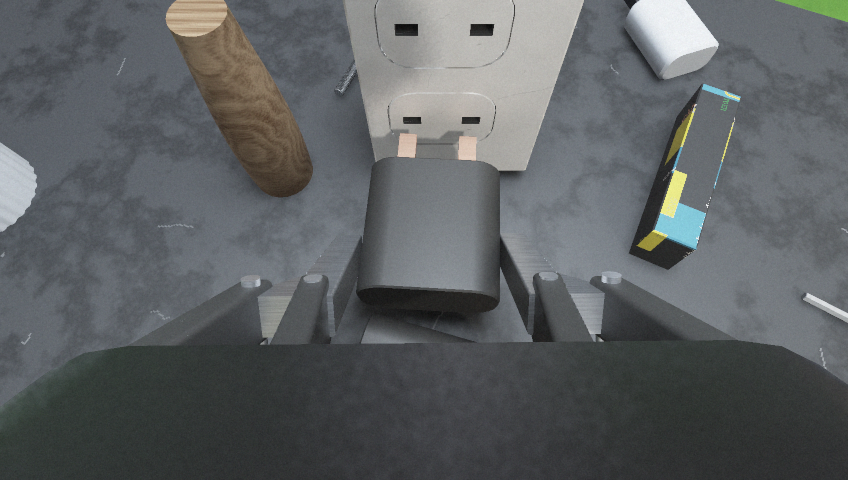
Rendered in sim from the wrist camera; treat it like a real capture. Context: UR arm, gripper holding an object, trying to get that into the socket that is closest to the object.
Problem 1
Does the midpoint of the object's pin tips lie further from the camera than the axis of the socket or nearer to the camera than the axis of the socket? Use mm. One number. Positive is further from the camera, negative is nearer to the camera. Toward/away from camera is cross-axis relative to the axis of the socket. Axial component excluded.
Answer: 2.3
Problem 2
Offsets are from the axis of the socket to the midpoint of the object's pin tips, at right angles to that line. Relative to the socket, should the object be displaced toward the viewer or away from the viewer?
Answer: Toward the viewer
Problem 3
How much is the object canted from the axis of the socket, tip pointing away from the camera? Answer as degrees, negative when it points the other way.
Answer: 1
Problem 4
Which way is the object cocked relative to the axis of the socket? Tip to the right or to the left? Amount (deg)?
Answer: right, 3°
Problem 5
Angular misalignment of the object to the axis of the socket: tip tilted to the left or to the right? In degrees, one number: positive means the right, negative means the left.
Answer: 3
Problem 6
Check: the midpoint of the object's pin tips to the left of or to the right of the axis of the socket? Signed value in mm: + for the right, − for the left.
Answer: -1.3
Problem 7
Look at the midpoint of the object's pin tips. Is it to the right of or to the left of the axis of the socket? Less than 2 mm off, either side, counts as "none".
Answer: none
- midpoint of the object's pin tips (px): (438, 137)
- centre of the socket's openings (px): (441, 120)
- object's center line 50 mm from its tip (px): (430, 262)
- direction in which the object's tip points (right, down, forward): [0.06, -0.91, 0.41]
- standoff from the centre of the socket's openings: 5.9 mm
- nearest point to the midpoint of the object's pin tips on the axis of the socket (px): (441, 133)
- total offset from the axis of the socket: 2.6 mm
